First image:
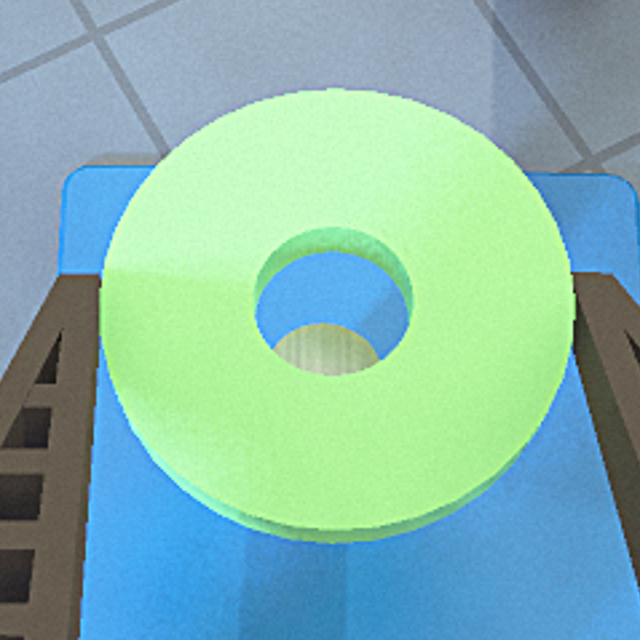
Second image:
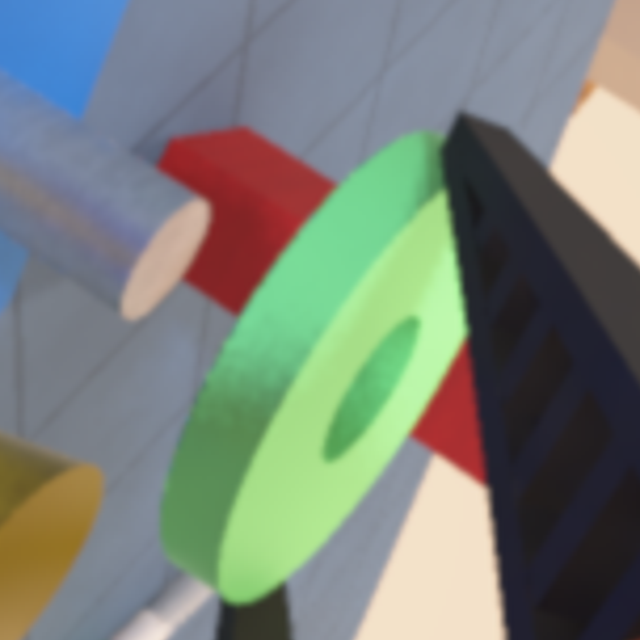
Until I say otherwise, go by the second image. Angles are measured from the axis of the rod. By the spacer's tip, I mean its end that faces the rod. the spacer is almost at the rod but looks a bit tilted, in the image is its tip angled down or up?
its tip is angled down.
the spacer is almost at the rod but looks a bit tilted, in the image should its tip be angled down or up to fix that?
its tip should be angled up.
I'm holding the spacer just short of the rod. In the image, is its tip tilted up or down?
Down
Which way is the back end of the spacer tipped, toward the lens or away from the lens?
Toward the lens
